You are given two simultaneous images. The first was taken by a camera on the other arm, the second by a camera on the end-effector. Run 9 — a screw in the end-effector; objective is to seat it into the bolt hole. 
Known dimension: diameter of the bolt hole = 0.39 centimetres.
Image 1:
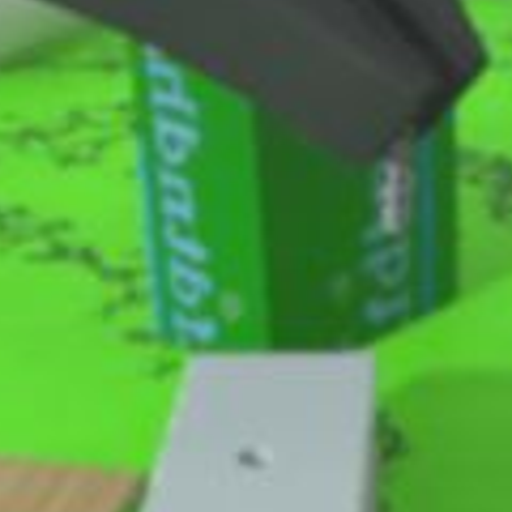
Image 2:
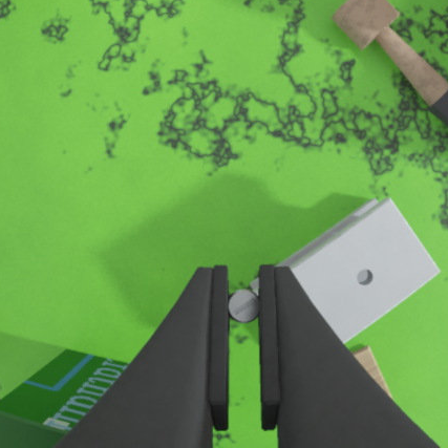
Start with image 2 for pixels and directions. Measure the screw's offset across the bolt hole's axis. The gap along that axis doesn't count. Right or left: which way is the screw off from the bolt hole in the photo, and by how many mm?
Left, 31.2 mm
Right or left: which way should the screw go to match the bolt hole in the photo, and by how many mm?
Right, 31.2 mm
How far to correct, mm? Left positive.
-31.2 mm
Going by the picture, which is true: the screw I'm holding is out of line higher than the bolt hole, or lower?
lower
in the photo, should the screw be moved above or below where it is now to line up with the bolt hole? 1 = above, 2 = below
1
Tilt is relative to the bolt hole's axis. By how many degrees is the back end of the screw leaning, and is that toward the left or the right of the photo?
8°, toward the right.
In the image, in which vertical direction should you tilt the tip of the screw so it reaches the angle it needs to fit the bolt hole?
Up
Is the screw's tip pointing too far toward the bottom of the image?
Yes
